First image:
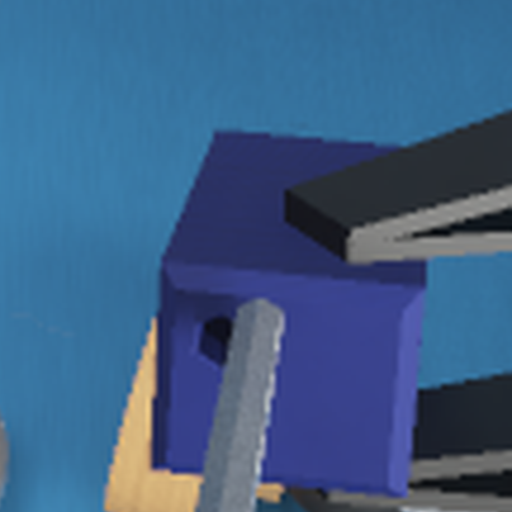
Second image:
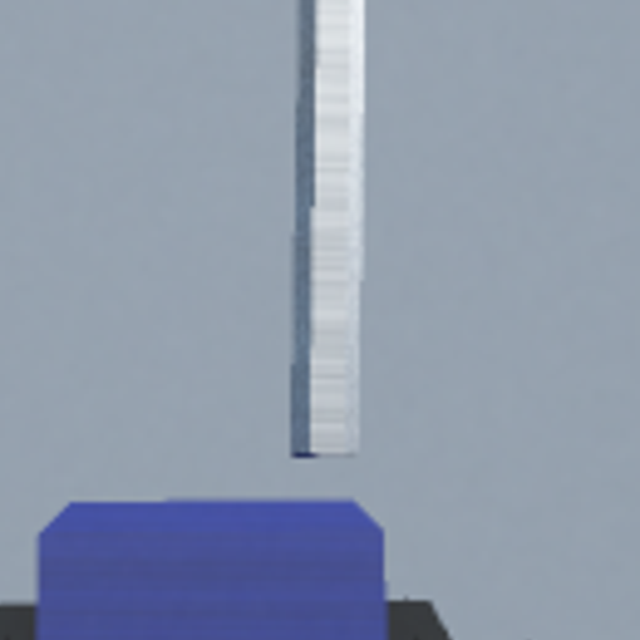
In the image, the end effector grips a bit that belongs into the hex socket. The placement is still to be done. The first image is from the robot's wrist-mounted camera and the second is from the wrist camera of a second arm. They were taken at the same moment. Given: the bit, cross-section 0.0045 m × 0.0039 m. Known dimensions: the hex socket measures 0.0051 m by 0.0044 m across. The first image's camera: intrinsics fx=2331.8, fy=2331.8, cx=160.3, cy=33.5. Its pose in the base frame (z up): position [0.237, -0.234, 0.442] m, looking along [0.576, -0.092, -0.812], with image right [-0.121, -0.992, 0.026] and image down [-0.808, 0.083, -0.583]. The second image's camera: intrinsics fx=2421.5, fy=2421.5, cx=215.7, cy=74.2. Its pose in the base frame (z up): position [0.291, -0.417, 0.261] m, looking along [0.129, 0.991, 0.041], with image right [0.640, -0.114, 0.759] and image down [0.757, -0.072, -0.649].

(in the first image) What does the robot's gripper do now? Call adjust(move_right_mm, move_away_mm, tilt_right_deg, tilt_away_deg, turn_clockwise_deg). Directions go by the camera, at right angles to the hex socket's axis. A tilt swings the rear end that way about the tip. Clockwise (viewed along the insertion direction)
adjust(-2.8, 4.3, -2, 2, 2)
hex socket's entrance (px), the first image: (220, 341)
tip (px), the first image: (259, 319)
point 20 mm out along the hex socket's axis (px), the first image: (192, 428)
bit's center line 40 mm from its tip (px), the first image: (226, 498)
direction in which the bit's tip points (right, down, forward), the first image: [0.10, -0.21, 0.97]
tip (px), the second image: (323, 457)
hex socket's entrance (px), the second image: (269, 500)
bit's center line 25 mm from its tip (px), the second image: (330, 85)
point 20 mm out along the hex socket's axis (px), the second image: (265, 207)
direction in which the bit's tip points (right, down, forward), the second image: [-0.02, 0.99, -0.14]
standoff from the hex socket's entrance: 0.003 m
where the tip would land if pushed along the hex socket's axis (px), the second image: (324, 500)
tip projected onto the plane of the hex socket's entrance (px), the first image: (262, 308)
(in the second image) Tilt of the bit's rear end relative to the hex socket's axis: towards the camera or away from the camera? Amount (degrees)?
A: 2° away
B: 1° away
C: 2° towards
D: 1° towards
C
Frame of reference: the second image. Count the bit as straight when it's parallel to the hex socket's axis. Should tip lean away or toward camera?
toward
